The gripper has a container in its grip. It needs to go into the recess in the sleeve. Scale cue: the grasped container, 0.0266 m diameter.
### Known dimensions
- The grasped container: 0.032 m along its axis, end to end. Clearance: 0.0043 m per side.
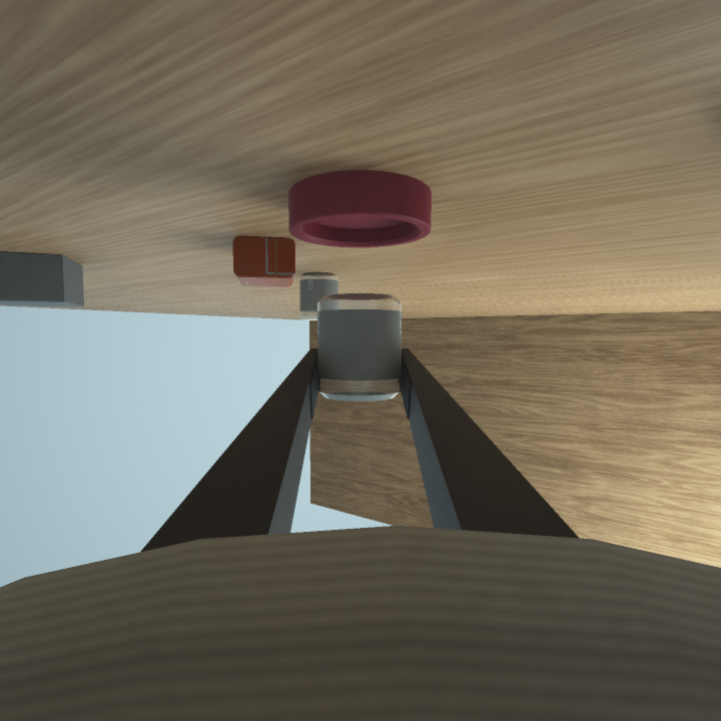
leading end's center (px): (359, 296)
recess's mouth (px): (359, 233)
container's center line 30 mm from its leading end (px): (359, 390)
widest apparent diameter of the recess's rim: 115 px
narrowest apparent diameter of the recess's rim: 28 px
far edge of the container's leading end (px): (359, 299)
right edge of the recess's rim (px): (416, 233)
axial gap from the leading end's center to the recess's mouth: 19.2 mm
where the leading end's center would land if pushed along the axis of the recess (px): (359, 235)
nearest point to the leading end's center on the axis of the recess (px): (359, 296)
